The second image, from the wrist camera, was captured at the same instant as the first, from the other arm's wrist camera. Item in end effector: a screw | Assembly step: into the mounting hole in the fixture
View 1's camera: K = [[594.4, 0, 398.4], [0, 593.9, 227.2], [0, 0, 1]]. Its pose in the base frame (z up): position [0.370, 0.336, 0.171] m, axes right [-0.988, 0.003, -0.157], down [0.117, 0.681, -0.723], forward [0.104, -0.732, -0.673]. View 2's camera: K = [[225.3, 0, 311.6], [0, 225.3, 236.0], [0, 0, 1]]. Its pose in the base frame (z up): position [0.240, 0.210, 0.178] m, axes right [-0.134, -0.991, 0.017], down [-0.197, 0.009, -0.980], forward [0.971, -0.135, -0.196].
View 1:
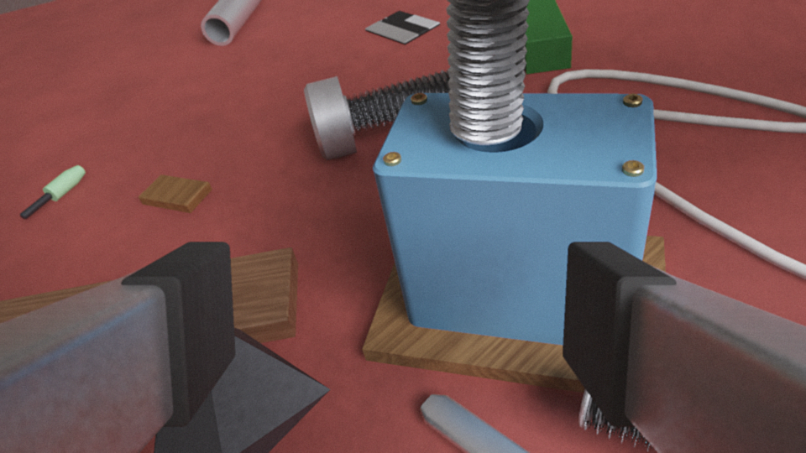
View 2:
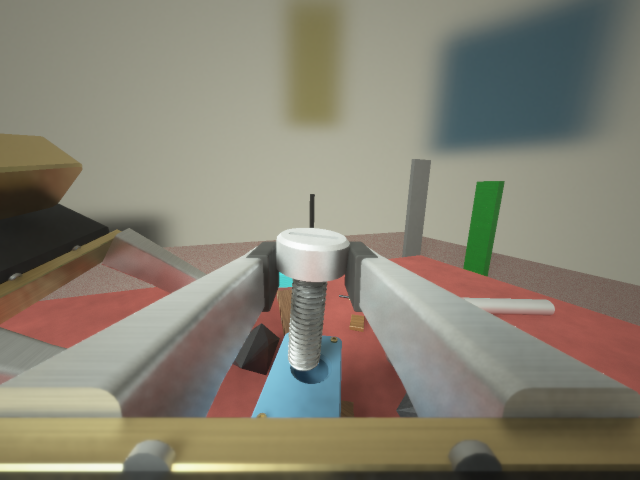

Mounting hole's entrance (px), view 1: [497, 125]
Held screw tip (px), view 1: [485, 127]
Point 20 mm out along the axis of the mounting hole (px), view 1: [494, 61]
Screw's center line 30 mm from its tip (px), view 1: [487, 20]
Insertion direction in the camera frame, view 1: [0.16, 0.72, 0.67]
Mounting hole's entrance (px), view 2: [311, 366]
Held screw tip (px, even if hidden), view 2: [303, 358]
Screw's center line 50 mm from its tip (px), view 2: [309, 284]
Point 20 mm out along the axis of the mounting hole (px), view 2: [311, 336]
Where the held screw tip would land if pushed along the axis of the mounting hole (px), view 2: [303, 362]
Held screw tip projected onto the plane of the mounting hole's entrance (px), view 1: [486, 135]
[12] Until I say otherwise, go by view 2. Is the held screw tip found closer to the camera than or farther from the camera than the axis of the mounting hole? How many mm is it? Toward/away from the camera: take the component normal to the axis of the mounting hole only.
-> Farther, 3.2 mm
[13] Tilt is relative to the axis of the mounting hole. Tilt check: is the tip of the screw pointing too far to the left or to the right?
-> left
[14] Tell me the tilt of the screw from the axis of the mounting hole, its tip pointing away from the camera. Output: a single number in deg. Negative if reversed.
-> 4
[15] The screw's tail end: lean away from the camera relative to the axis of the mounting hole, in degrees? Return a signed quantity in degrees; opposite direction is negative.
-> -4
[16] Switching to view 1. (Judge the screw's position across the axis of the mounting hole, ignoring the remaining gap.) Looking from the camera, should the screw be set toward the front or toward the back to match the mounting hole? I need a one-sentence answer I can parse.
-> It should be set toward the back.
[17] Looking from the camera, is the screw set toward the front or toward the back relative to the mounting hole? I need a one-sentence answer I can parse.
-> It is set toward the front.
